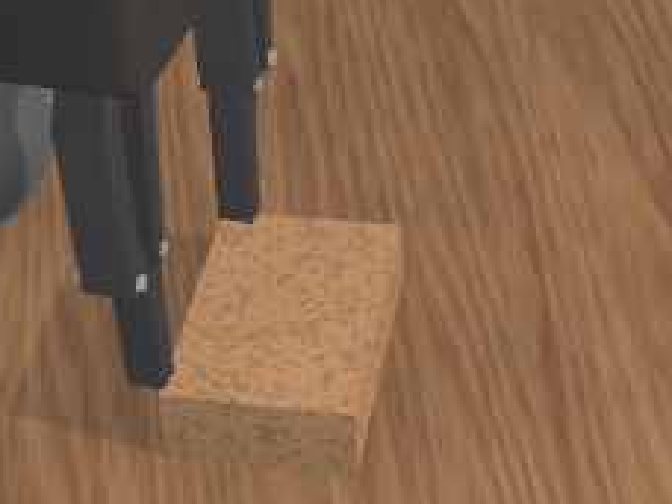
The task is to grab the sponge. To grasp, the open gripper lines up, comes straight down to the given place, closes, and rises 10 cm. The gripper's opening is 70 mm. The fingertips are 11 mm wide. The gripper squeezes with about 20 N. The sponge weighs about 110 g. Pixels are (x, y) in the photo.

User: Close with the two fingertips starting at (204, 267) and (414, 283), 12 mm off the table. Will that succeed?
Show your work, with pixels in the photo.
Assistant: Way in: clear.
The fingers overlap it by 14 mm from their tips.
Width at the pads: 58 mm
Once gripped, the pads press on it head-on.
Weight: about 110 g
Center of mass: (287, 337), 33 mm horizontally from the middle of where it's gripped
The pads can hold that.
Answer: Yes.
